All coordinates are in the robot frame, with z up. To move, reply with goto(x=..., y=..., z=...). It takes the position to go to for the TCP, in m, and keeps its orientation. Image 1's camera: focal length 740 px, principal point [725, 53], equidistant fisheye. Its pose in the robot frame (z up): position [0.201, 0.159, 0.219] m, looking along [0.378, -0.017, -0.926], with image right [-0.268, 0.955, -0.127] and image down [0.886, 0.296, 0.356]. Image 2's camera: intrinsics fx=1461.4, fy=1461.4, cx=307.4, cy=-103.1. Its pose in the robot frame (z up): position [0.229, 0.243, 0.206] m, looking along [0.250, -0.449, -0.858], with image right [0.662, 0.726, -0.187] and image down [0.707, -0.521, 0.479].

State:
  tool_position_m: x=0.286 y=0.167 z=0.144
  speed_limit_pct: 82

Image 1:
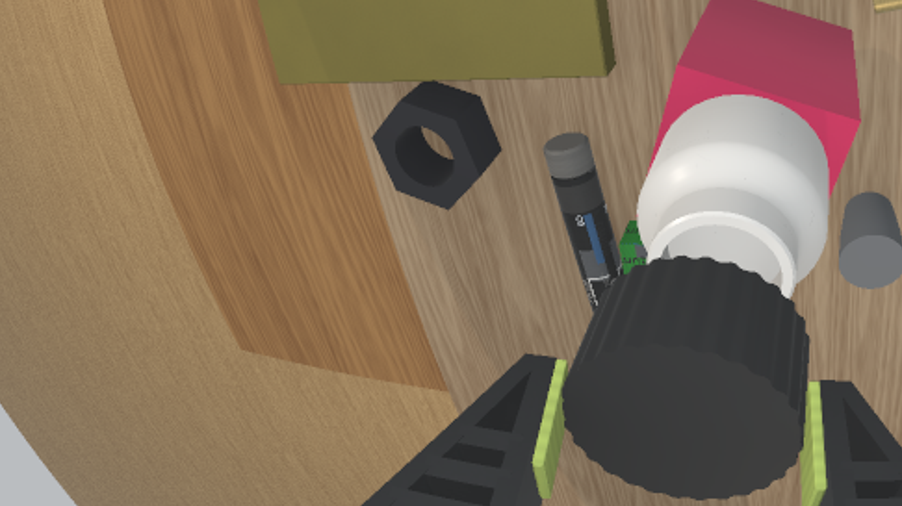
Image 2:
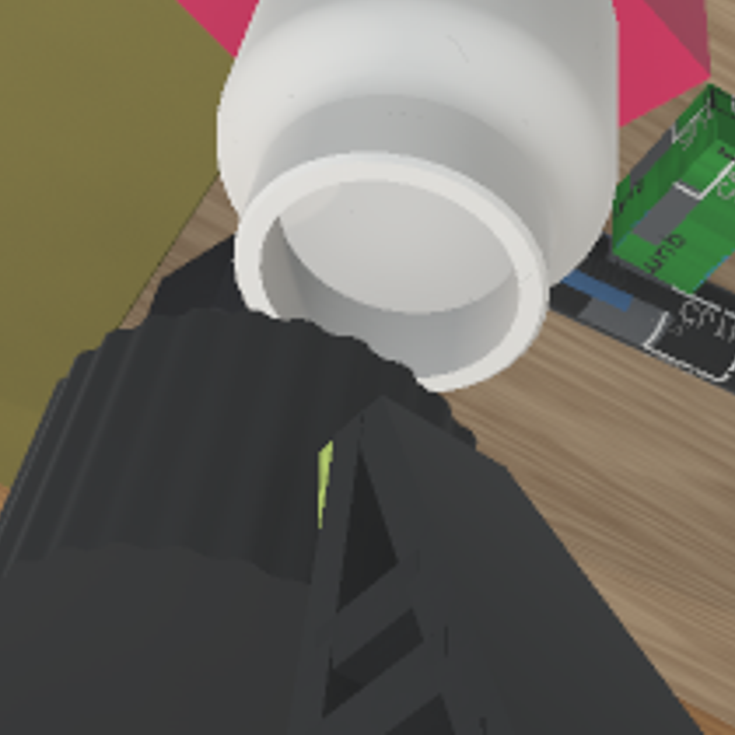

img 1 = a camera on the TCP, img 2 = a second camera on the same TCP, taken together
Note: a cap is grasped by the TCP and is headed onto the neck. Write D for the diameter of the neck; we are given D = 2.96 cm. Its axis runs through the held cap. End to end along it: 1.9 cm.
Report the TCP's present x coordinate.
0.286
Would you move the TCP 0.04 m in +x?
goto(x=0.326, y=0.167, z=0.144)
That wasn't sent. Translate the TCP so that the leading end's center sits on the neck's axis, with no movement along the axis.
goto(x=0.293, y=0.169, z=0.144)
